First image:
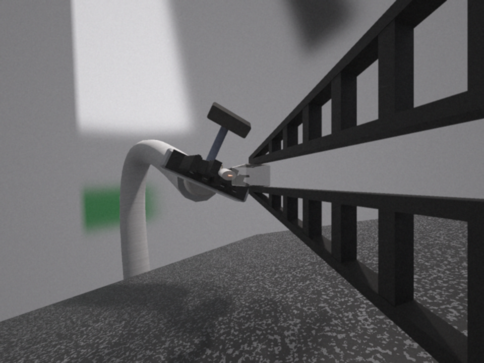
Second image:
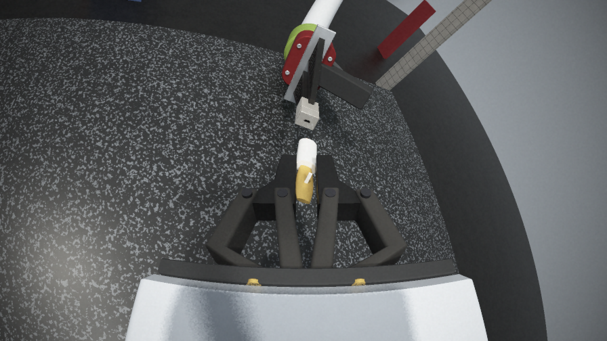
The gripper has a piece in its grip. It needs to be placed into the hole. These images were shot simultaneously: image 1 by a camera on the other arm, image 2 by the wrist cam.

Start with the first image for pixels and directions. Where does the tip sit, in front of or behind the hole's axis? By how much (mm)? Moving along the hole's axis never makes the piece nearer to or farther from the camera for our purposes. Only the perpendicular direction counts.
0.8 mm in front
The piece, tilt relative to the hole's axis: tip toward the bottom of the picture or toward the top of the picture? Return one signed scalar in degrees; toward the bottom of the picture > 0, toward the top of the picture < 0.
7
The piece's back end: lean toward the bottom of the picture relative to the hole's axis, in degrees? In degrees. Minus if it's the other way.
-7
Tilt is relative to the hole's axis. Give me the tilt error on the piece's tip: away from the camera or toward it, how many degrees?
Toward the camera, 6°
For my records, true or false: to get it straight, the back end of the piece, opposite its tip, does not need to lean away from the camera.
True
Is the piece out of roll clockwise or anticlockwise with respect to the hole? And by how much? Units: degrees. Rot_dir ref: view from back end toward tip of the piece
Can't tell exactly from this view: somewhere between 26° clockwise and 13° anticlockwise. I'd look again from closer, or from another side.
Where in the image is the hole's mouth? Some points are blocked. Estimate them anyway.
(242,176)
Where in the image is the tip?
(231,176)
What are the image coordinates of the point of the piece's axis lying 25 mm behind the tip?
(225,173)
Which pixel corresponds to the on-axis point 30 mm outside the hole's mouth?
(229,177)
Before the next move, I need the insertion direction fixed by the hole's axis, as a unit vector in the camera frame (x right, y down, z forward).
[0.33, 0.00, -0.94]
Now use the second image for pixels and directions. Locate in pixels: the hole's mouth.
(307,121)
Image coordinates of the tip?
(308,139)
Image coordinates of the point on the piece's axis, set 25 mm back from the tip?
(306,159)
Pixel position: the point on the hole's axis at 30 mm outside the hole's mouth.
(306,146)
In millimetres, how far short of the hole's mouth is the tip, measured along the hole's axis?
22.9 mm
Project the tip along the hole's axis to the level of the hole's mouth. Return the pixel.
(308,121)
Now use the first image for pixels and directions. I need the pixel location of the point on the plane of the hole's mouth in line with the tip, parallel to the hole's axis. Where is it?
(241,175)
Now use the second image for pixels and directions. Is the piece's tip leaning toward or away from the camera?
It's leaning away from the camera.
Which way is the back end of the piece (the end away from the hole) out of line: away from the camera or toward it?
Toward it
